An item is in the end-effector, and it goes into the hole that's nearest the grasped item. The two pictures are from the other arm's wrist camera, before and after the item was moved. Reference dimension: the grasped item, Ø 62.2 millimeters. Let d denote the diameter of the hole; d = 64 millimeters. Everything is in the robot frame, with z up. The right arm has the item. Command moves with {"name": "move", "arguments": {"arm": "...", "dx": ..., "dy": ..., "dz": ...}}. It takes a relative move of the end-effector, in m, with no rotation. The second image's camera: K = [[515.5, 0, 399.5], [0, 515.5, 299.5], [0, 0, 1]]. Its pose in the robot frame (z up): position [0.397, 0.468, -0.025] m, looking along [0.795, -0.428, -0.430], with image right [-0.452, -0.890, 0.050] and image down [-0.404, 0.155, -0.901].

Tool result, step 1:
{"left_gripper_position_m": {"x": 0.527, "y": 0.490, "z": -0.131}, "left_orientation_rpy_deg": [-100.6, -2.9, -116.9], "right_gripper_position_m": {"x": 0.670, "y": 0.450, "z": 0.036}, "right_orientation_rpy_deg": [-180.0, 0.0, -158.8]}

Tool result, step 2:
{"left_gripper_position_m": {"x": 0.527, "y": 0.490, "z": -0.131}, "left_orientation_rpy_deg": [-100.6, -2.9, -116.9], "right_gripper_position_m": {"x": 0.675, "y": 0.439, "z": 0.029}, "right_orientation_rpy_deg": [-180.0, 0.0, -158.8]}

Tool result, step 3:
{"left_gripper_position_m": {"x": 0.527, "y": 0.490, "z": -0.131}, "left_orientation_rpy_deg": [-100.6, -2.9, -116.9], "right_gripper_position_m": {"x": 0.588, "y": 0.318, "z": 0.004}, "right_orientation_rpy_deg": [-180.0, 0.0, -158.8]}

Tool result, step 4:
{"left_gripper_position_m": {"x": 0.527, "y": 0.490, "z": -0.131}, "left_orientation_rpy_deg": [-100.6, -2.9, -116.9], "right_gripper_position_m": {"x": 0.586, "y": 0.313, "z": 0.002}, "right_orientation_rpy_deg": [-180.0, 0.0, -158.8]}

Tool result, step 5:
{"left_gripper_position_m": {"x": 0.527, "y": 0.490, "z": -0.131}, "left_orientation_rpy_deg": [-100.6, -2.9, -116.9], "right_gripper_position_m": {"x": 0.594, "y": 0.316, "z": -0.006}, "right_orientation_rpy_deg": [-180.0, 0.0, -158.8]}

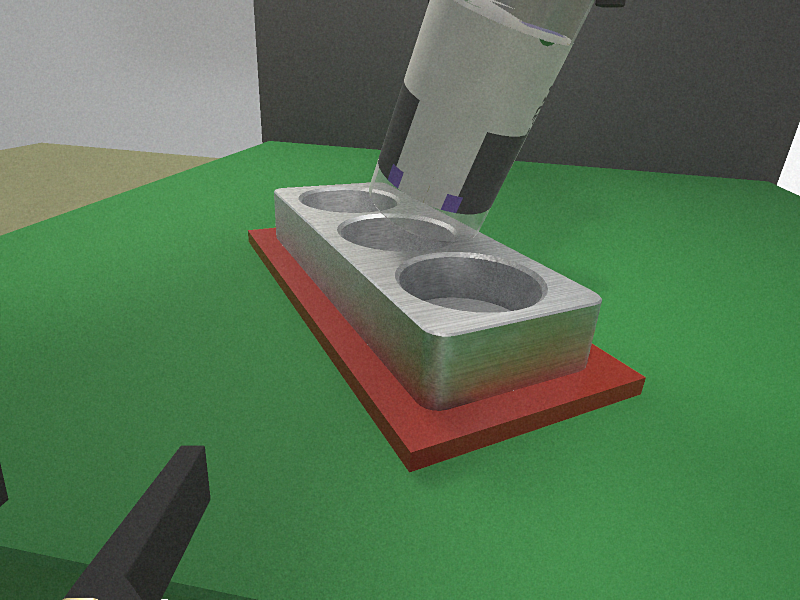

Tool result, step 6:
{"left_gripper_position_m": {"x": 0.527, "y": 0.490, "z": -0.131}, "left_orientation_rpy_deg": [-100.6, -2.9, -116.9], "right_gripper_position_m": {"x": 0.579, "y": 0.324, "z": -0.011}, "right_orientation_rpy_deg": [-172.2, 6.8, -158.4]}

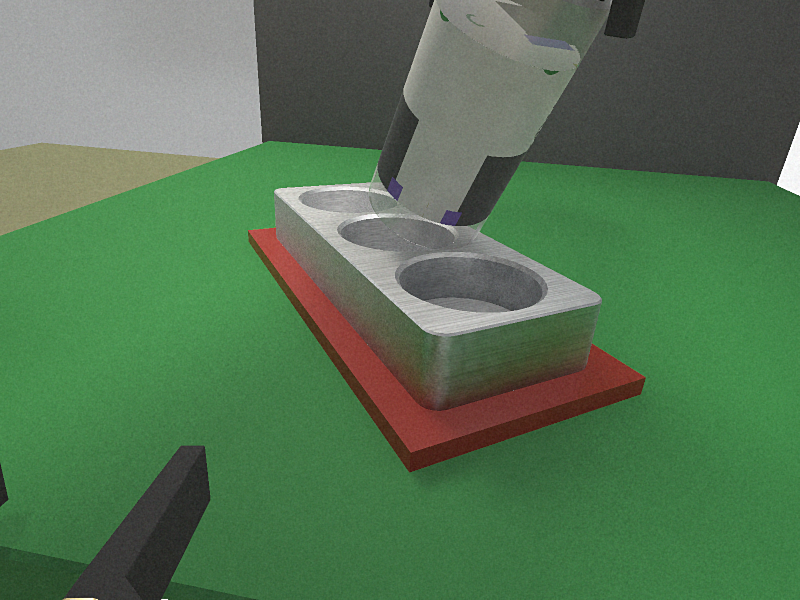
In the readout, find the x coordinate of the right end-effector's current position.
0.579 m
